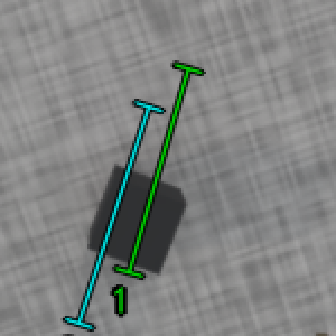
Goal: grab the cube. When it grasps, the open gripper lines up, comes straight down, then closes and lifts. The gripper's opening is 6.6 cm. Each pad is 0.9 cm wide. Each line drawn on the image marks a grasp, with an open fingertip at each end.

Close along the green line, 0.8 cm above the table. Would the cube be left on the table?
No
